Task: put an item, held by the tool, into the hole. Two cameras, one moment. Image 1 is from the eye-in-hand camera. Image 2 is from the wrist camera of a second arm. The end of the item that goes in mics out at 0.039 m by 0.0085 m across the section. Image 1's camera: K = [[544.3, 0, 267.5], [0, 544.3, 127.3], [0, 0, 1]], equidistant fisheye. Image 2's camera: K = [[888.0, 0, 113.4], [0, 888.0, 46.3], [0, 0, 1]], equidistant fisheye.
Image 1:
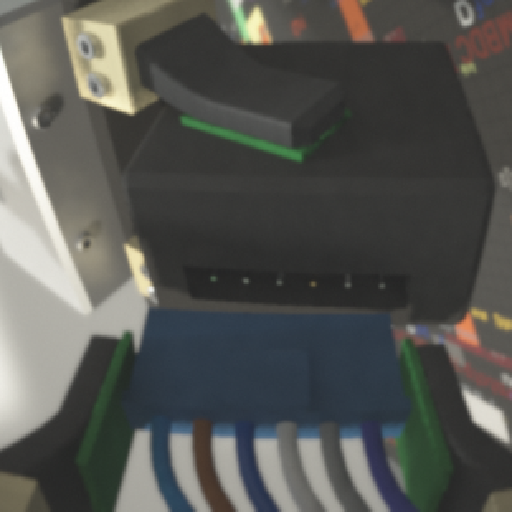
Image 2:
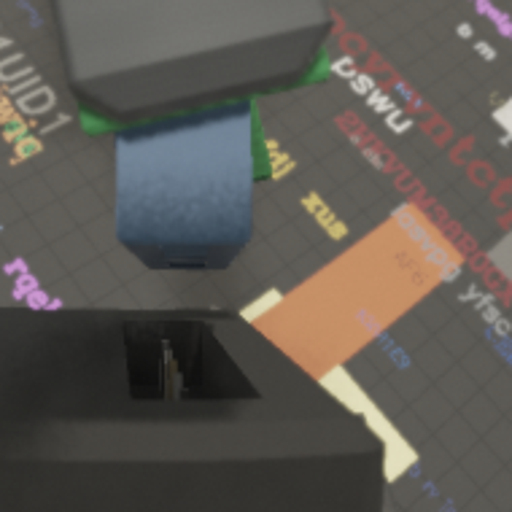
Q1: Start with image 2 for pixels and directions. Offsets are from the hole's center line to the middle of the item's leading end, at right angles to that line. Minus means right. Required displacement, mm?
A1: 0.9 mm
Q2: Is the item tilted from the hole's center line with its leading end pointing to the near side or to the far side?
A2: Near side
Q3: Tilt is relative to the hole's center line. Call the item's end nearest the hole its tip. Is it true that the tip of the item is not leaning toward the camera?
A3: No
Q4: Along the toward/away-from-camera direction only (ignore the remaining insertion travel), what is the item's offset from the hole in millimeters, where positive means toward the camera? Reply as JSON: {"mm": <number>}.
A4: {"mm": 3.5}
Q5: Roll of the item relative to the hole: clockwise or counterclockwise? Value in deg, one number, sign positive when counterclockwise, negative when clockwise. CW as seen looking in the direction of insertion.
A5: -5
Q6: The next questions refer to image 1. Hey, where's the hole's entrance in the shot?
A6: (295, 289)
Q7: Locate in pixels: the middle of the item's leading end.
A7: (268, 327)
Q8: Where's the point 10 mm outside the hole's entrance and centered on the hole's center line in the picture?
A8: (288, 334)
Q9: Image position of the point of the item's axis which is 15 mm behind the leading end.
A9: (266, 406)
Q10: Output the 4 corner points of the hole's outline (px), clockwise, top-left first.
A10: (182, 265), (411, 274), (407, 308), (190, 298)
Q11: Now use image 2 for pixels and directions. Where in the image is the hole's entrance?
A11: (175, 350)
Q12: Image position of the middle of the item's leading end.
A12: (186, 260)
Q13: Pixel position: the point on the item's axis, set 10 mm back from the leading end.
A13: (187, 143)
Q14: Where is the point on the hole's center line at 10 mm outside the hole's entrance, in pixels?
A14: (176, 239)
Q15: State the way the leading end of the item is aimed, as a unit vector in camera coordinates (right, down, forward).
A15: [-0.02, 0.96, -0.29]
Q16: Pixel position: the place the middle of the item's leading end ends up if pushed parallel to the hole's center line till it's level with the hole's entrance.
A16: (185, 357)
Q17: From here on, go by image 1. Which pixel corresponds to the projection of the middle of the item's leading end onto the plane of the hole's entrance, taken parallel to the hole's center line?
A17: (275, 290)
